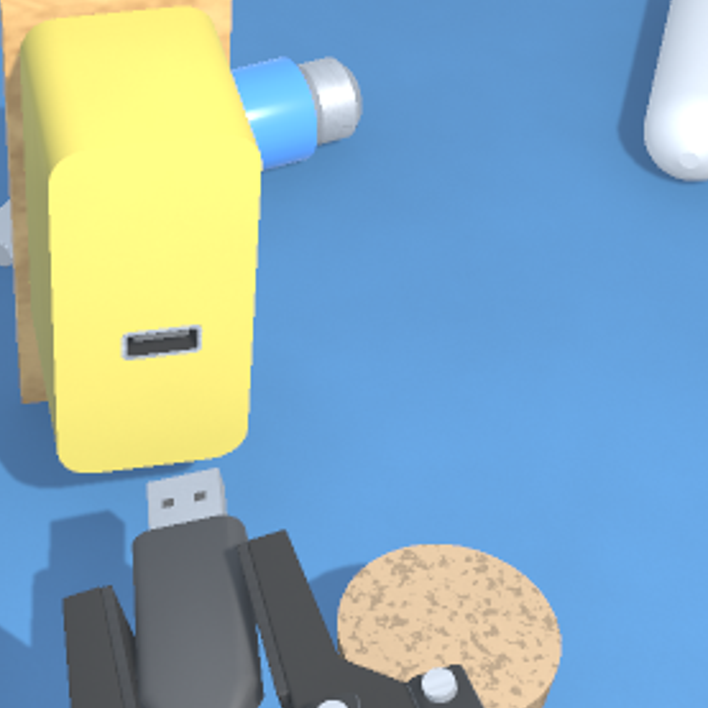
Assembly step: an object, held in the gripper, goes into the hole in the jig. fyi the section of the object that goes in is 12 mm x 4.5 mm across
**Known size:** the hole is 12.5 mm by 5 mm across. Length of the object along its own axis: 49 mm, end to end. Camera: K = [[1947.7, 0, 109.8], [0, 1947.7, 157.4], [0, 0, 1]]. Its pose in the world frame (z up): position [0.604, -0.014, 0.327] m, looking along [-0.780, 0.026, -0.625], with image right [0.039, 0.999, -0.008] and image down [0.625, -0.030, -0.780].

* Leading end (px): (185, 483)
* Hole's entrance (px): (162, 342)
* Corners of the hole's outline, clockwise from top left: (126, 336), (198, 327), (197, 348), (126, 357)
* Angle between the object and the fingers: 8°
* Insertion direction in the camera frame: [-0.16, -0.62, 0.77]
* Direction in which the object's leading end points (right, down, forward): [-0.02, -0.59, 0.81]
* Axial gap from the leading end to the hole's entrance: 27.0 mm
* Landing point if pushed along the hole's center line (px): (156, 367)

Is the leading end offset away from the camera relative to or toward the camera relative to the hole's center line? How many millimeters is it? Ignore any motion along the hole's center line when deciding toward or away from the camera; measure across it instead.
5.5 mm away

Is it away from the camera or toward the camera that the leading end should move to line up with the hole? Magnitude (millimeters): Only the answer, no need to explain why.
5.5 mm toward

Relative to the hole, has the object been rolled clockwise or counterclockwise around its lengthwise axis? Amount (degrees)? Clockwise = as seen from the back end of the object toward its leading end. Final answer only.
15° counterclockwise

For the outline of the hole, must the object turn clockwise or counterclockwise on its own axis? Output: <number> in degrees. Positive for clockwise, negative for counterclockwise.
15

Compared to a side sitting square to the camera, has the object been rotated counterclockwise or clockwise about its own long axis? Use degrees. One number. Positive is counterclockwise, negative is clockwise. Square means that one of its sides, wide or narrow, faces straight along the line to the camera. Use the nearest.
12

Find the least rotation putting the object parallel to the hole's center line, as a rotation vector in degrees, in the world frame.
[0, 3, 8]

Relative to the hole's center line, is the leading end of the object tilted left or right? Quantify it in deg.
7° right

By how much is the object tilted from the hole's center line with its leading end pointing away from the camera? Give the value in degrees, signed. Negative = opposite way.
4

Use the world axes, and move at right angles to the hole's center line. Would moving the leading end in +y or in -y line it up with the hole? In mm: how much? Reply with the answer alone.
1.0 mm +y

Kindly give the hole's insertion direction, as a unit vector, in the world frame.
[-0.99, -0.12, 0.00]
